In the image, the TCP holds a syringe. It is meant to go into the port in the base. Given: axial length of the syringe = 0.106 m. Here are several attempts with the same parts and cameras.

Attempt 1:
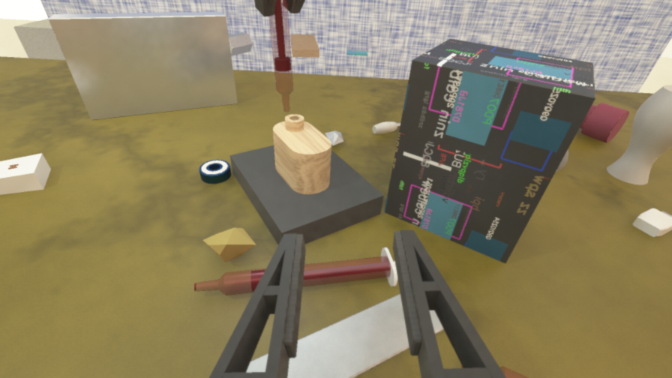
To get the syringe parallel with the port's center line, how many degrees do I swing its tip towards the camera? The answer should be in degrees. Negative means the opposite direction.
-2

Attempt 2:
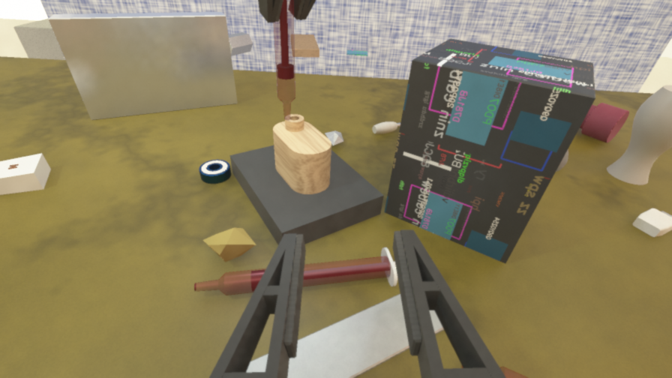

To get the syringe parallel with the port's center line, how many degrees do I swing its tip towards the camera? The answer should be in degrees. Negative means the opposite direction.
0

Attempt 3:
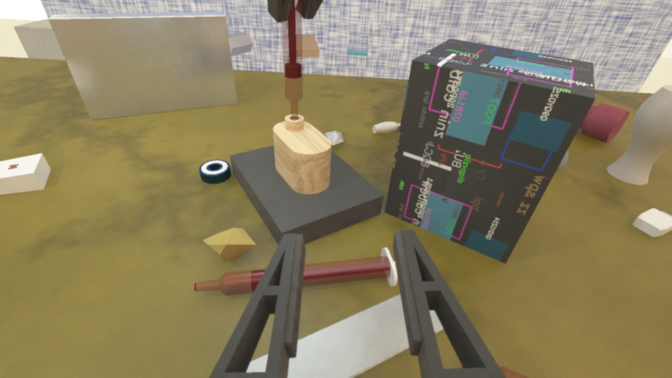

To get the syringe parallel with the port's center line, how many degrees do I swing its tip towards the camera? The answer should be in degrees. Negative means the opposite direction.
0

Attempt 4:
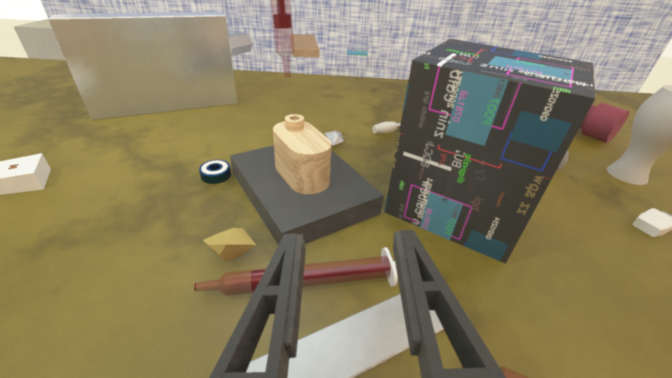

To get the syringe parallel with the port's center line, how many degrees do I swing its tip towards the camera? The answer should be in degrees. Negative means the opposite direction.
-16

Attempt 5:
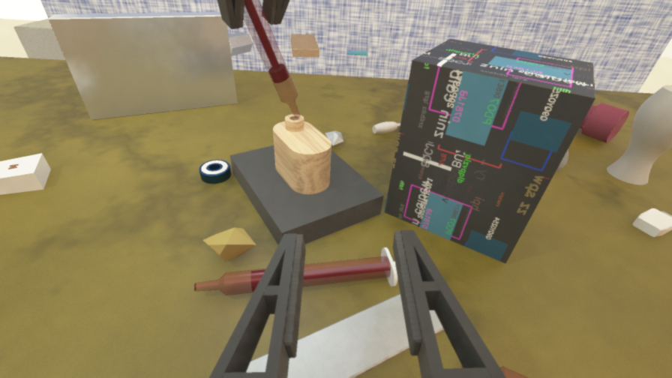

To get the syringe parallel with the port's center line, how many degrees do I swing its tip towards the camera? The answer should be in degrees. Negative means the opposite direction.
7

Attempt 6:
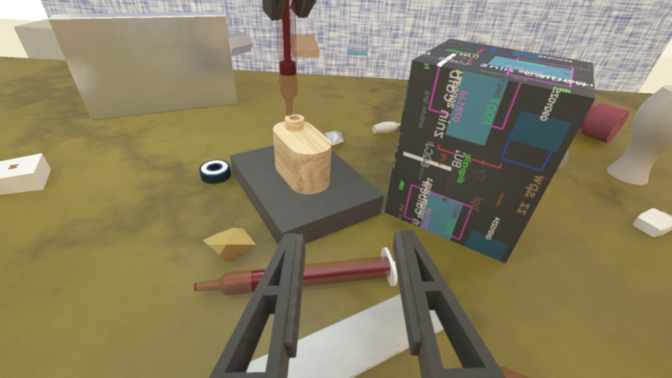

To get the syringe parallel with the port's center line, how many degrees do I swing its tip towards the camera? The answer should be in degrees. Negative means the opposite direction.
0

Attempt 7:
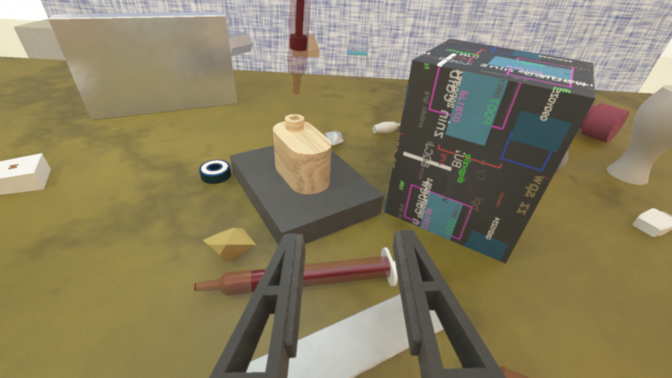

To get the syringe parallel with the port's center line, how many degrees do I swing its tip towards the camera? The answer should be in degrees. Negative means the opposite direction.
4

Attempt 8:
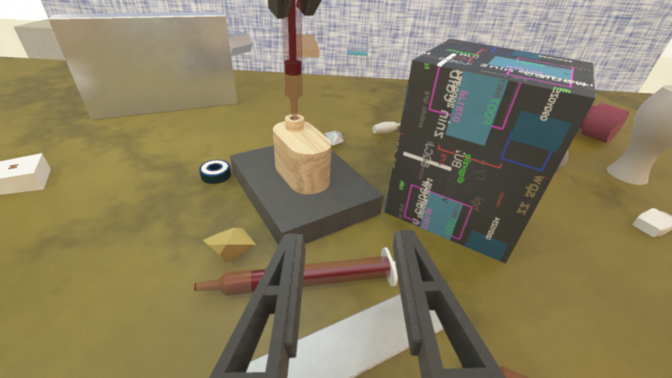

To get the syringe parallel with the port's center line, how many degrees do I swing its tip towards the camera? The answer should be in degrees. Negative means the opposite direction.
0
